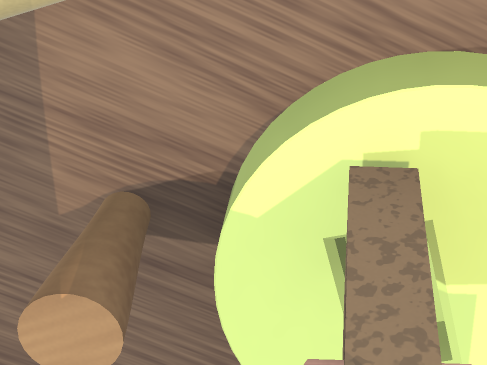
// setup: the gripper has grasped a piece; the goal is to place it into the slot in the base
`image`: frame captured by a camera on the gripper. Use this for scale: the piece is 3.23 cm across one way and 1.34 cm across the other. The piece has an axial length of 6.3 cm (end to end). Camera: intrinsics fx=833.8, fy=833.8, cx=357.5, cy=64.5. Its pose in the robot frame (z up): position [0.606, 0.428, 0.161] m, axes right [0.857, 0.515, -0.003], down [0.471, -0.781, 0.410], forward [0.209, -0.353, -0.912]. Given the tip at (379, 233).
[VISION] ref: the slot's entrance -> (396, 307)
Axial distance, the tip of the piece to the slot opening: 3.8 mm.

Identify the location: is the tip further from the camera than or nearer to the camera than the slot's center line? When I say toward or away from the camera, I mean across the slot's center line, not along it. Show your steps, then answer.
Tip at (379, 233), slot at (396, 307)
Gap along the axis ≈ 3.8 mm
Pushed straight in, it lands at (379, 222)
Its miss has a component of 85.6 px nearer to the camera
Scale that way ≈ 3.82 px/mm
Offset = 85.6 / 3.82 = 22.4 mm
Answer: Nearer
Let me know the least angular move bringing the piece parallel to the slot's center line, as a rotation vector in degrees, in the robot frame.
[0, 0, 0]
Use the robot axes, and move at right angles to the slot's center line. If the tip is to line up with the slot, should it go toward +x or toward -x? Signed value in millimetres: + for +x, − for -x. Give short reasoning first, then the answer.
Move to the right ≈ 2.7 mm, along [0.83, 0.56, 0.00]
Move further from the camera ≈ 22.4 mm, along [0.56, -0.83, 0.00]
x: 2.7 × 0.83 + 22.4 × 0.56 = 14.8 mm
Answer: 14.8
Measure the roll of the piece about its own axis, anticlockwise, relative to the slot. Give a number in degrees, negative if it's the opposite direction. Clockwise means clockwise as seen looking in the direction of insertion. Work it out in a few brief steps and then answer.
Across its tip, its midline runs from (350, 232) to (408, 234)
Matched to the slot, that would run from (351, 238) to (408, 228)
So it's rolled about 14° clockwise
Answer: -14
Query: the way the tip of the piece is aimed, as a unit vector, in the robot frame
[0.00, 0.00, -1.00]
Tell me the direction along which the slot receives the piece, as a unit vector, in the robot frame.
[0.00, 0.00, -1.00]
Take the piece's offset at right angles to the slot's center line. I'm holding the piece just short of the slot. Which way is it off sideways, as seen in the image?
Left.
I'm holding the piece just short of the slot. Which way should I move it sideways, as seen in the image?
Right.
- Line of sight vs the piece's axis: 36 degrees
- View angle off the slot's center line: 40 degrees
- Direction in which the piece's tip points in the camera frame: [0.00, -0.41, 0.91]
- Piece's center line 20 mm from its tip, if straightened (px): (381, 299)
